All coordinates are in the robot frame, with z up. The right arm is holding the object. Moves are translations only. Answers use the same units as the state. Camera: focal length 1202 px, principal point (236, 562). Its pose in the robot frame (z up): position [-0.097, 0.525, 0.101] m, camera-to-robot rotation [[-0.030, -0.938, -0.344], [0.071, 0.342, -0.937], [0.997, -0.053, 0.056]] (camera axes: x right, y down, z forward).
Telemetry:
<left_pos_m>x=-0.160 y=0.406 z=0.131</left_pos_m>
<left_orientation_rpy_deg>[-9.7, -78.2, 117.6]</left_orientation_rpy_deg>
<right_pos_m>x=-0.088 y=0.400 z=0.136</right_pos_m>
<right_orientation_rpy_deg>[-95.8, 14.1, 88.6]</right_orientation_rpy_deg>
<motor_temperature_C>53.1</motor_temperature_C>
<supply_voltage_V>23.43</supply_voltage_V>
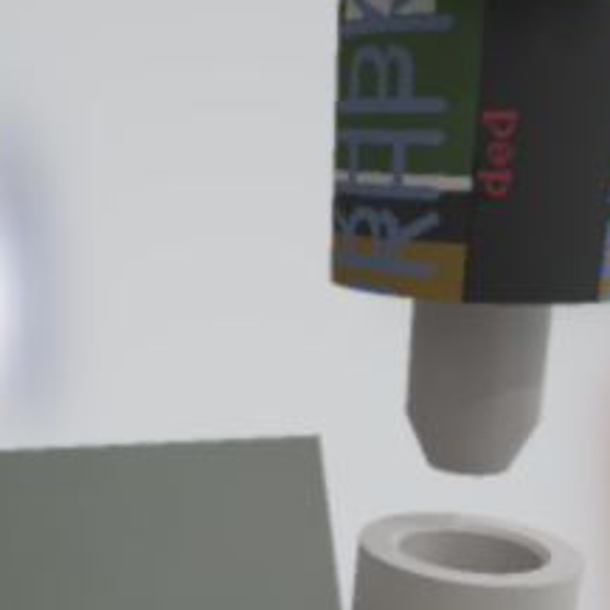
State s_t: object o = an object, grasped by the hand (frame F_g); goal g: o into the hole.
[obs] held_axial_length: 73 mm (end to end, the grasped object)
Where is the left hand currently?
x=-0.160 y=0.406 z=0.131
